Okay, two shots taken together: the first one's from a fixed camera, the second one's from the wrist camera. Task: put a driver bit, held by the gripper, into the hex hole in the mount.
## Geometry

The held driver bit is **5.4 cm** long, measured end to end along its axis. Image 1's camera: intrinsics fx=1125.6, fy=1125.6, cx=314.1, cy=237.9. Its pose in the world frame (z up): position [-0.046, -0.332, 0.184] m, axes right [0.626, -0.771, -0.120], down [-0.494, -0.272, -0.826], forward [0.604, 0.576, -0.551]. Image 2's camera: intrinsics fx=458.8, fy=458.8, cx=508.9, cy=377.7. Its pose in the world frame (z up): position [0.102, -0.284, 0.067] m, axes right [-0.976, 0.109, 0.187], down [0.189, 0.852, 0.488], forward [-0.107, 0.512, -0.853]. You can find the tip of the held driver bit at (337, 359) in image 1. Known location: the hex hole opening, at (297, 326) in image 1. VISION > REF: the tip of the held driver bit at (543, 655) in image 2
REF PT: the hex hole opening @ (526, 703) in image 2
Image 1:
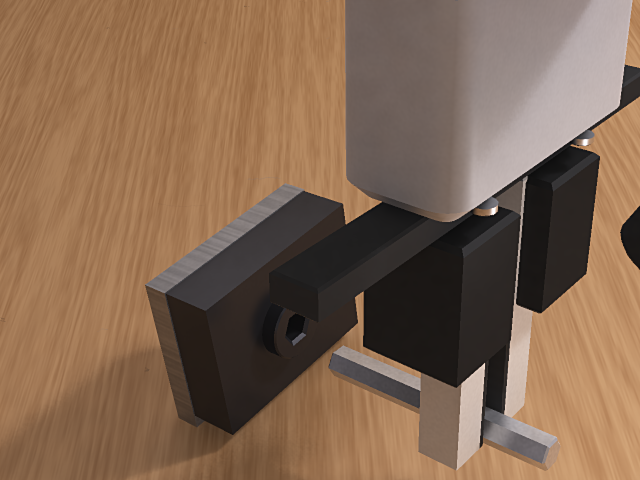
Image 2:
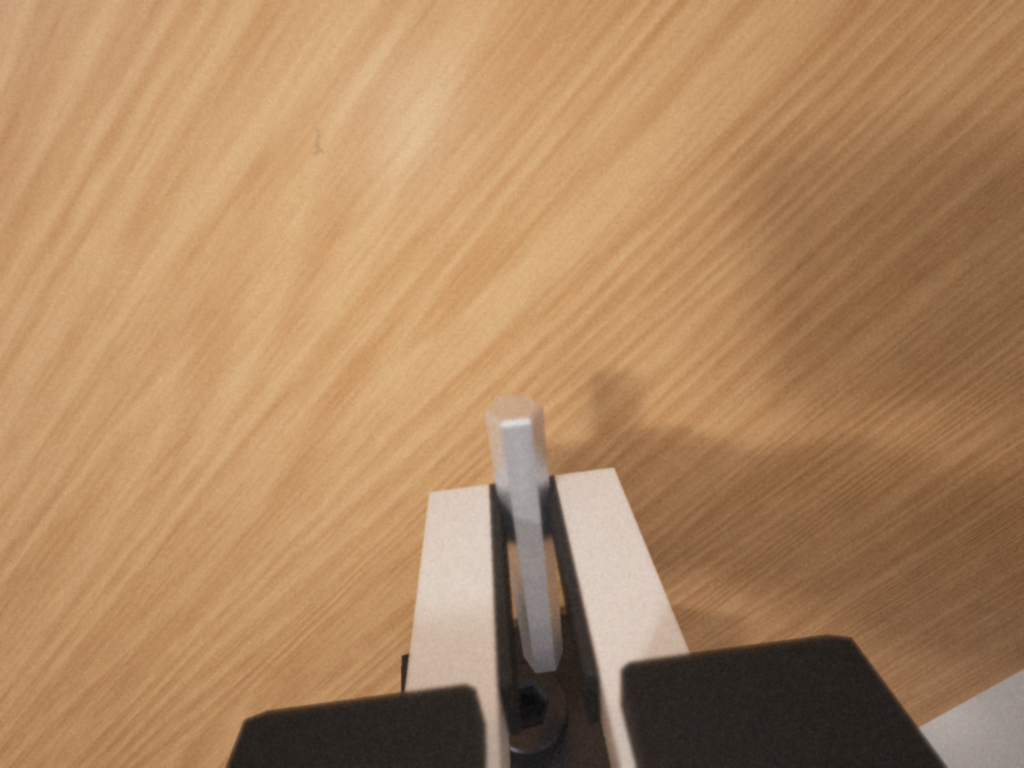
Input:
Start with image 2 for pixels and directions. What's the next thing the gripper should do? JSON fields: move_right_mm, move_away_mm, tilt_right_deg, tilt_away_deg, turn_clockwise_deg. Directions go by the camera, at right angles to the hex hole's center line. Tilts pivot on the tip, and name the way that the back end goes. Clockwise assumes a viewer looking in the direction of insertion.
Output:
{"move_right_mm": -4.5, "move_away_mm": -0.4, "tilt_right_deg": 0, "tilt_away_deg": 0, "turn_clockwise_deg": -7}
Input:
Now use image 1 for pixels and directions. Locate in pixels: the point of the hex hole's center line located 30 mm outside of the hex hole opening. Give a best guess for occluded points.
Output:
(401, 370)
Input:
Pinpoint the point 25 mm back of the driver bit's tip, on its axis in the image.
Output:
(429, 400)
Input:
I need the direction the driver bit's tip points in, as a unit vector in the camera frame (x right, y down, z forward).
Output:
[-0.77, -0.28, 0.58]
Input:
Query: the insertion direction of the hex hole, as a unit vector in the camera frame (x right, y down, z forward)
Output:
[-0.77, -0.27, 0.58]
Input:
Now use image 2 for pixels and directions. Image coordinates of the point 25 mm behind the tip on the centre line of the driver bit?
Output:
(532, 565)
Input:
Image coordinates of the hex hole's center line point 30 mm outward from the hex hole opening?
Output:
(510, 614)
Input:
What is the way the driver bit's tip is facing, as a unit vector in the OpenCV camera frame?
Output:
[0.10, 0.86, 0.50]
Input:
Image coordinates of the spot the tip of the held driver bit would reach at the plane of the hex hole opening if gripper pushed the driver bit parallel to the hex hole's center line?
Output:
(549, 697)
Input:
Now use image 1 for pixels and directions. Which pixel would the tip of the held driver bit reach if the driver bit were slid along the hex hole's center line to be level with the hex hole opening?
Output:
(285, 337)
